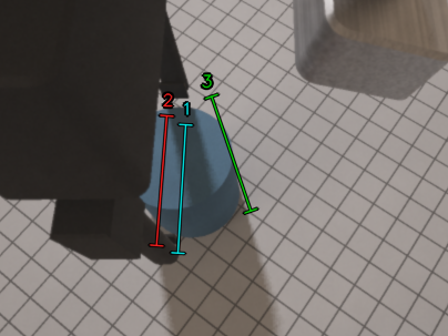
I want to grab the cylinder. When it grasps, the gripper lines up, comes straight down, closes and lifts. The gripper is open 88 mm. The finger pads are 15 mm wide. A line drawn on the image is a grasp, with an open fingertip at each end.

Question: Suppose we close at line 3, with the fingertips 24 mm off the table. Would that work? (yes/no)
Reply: no
